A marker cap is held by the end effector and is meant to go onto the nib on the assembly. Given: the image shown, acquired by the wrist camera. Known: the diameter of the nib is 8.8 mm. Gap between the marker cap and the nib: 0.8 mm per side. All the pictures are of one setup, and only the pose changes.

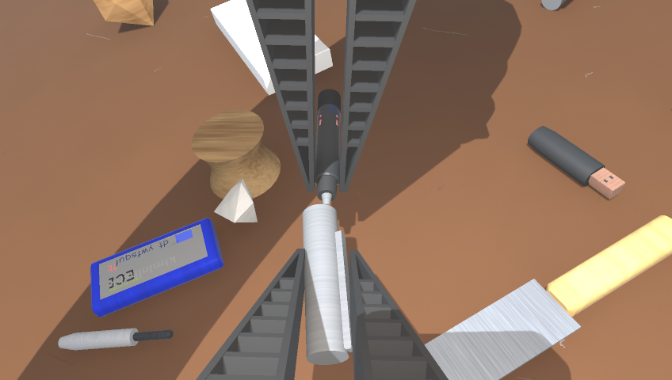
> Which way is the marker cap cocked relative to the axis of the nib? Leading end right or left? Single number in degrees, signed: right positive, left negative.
-4
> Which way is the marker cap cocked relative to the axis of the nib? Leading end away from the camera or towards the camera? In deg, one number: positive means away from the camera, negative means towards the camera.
0
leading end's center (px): (319, 213)
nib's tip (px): (326, 205)
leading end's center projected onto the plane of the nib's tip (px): (319, 205)
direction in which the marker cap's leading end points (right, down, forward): [-0.05, -0.79, 0.61]
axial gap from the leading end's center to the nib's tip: 4 mm

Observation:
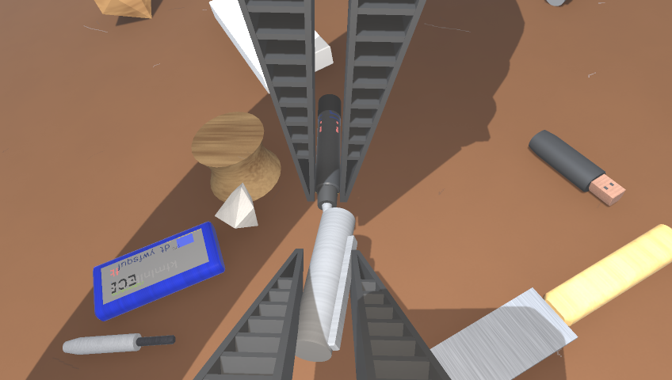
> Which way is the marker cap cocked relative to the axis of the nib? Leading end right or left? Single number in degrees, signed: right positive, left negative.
9
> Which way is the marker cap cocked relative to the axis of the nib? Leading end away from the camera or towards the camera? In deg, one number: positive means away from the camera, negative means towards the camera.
9
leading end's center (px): (338, 218)
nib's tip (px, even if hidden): (326, 215)
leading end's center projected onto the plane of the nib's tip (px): (338, 215)
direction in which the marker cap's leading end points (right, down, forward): [0.18, -0.71, 0.69]
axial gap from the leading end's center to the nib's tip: 2 mm

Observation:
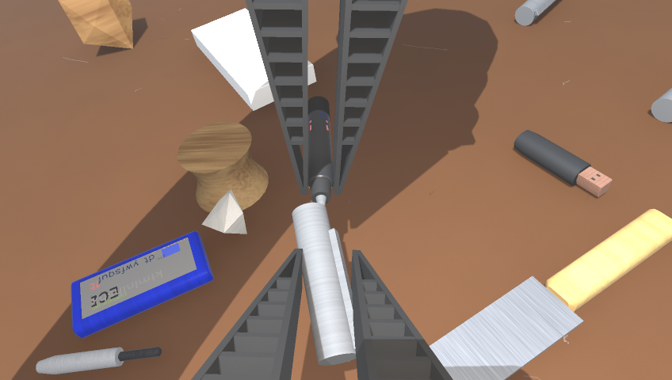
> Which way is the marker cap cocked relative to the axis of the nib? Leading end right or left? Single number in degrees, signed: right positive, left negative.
-9
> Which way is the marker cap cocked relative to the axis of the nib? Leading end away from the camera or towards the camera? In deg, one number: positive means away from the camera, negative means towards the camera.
-10
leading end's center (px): (309, 211)
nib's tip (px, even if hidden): (321, 207)
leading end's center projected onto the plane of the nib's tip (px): (309, 208)
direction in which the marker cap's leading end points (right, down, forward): [-0.19, -0.84, 0.51]
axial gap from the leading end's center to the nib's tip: 2 mm

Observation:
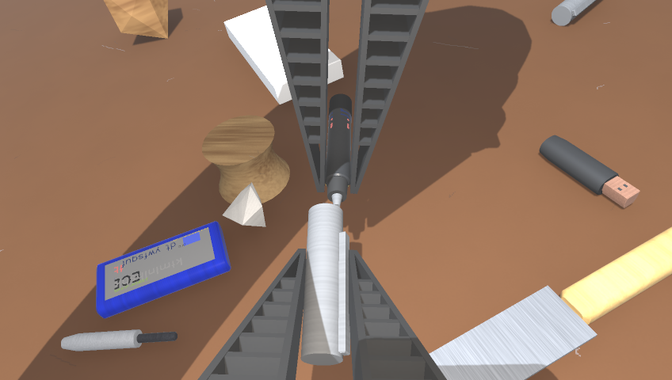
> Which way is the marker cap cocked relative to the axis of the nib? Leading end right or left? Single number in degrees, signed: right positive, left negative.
-1
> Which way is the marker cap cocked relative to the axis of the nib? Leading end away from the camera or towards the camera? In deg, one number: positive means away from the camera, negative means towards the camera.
-5
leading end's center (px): (325, 212)
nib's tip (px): (336, 206)
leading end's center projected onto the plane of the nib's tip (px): (326, 206)
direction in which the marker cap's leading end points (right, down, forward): [0.02, -0.82, 0.57]
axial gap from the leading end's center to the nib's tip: 3 mm

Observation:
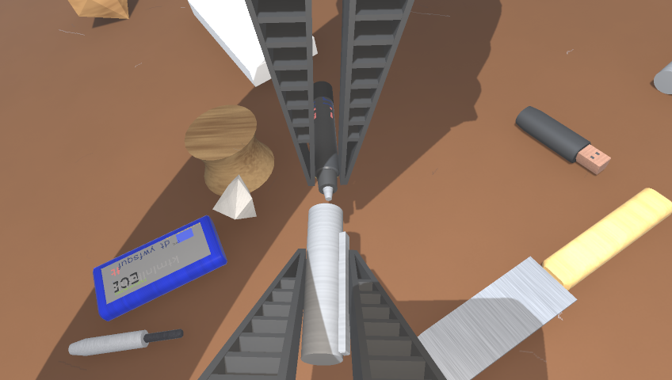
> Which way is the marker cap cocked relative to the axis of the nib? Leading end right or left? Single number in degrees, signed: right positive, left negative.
4
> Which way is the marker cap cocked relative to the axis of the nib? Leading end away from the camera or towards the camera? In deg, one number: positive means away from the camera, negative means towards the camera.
0
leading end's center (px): (325, 212)
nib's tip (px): (328, 199)
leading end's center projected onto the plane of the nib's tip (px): (324, 195)
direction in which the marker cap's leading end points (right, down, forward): [0.02, -0.82, 0.57]
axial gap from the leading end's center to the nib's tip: 8 mm

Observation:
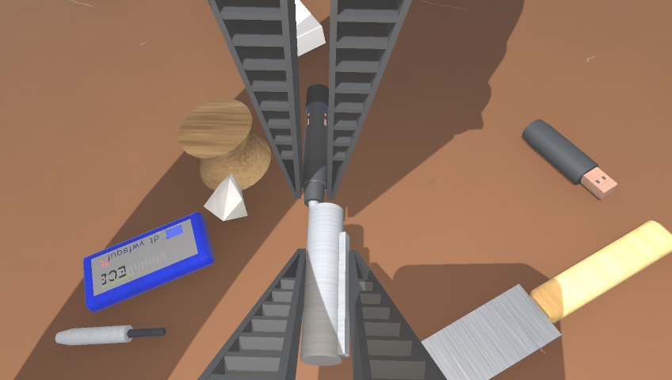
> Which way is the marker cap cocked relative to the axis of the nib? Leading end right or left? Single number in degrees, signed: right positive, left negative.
0
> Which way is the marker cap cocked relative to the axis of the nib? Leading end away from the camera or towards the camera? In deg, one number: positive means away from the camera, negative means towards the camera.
2
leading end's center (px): (326, 211)
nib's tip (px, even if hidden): (313, 213)
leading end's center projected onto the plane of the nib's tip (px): (326, 210)
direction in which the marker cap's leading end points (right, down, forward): [0.03, -0.84, 0.54]
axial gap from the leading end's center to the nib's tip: 1 mm

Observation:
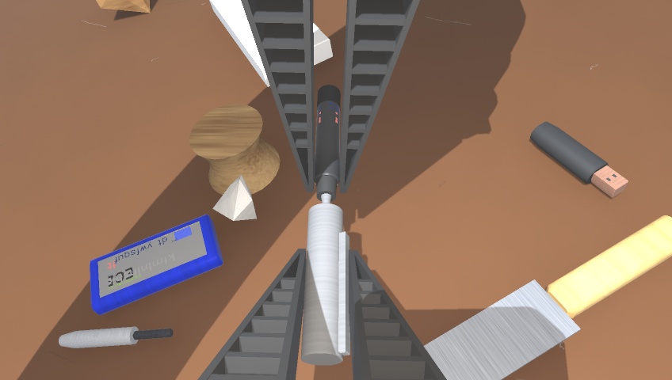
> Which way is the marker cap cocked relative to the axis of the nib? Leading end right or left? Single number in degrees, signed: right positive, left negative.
0
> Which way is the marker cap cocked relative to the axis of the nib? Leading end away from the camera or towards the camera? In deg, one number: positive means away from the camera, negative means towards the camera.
0
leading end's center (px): (325, 212)
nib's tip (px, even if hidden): (326, 206)
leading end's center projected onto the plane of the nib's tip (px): (326, 206)
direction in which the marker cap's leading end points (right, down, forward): [0.02, -0.82, 0.57]
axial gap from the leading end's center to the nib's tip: 3 mm

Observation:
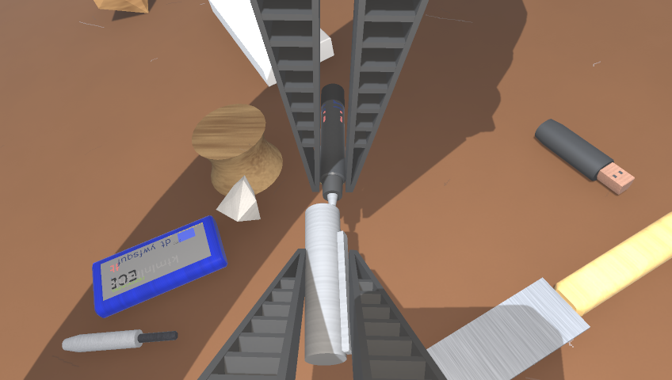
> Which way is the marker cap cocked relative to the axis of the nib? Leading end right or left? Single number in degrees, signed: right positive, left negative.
-2
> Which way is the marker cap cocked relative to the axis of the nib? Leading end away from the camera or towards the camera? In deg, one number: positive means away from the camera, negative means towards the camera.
0
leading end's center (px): (322, 212)
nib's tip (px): (332, 206)
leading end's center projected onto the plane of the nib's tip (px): (322, 208)
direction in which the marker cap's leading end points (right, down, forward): [-0.02, -0.82, 0.58]
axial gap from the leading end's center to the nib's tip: 2 mm
